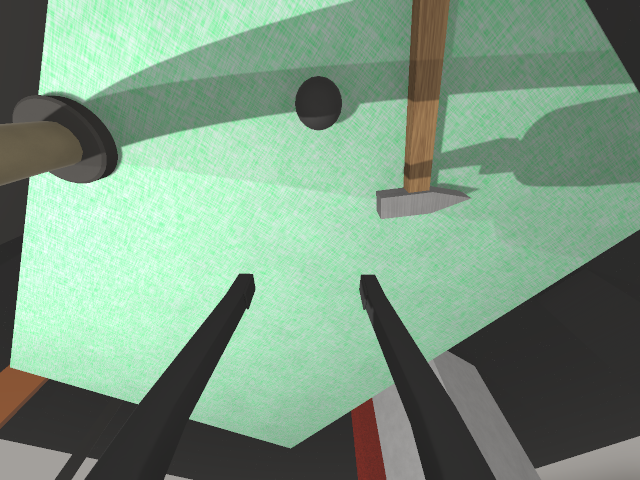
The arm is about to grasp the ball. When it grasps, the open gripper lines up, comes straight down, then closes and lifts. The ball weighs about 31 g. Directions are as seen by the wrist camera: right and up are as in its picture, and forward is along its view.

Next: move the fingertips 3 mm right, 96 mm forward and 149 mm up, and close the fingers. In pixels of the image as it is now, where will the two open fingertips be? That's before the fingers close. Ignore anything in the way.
(284, 116) and (346, 117)

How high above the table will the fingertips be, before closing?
26 mm

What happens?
It's held firmly, and lifts cleanly.

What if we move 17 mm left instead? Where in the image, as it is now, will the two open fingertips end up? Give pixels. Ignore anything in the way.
(226, 281) and (331, 282)

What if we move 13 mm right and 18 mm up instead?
(275, 251) and (381, 251)
